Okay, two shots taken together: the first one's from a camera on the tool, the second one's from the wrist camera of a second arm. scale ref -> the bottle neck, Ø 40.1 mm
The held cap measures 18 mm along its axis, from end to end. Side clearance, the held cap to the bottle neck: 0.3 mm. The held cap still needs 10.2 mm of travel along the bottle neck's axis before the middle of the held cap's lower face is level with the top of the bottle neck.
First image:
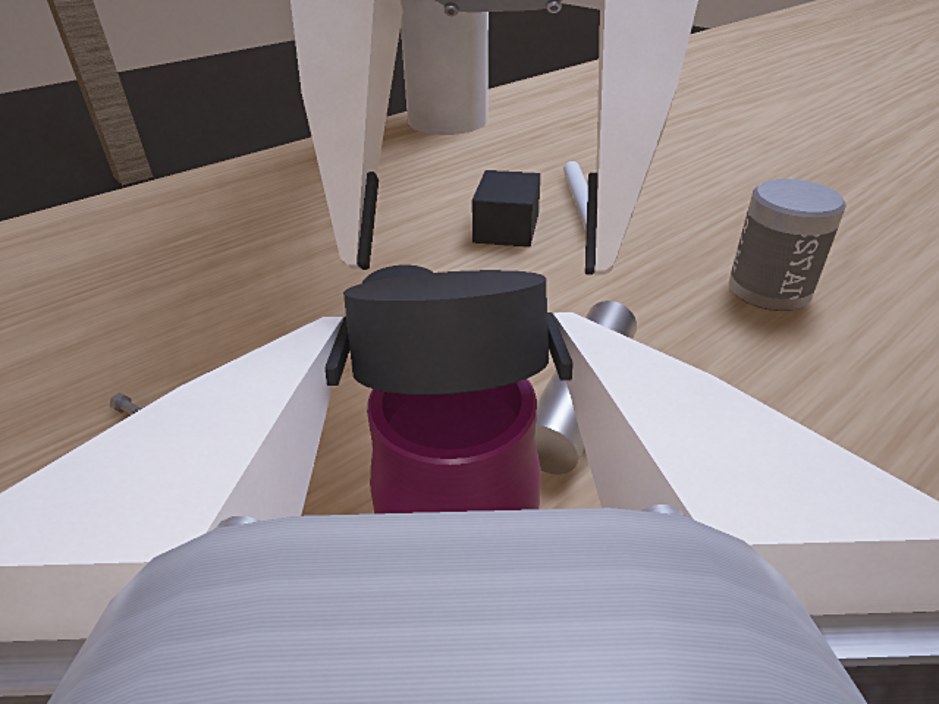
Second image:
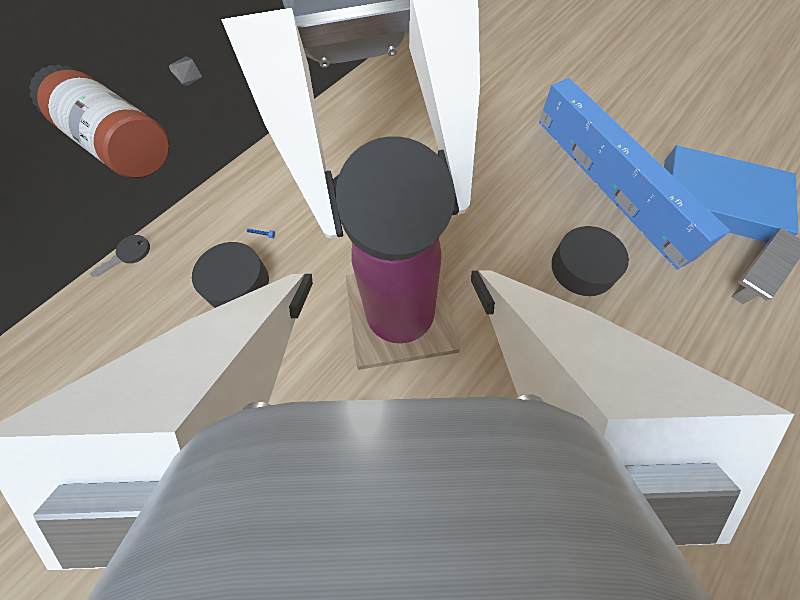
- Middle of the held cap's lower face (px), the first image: (451, 364)
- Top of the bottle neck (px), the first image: (451, 398)
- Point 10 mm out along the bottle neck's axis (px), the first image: (450, 365)
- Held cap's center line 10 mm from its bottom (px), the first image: (447, 321)
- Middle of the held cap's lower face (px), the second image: (392, 207)
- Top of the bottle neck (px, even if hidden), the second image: (394, 222)
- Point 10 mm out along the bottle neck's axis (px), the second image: (393, 208)
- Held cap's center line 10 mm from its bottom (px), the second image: (394, 201)
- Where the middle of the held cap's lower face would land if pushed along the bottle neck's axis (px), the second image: (393, 222)
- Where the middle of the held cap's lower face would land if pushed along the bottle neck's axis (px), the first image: (452, 398)
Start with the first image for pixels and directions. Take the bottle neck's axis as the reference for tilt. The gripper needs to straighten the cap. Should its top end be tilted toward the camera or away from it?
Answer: toward
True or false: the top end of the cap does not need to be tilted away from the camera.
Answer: True
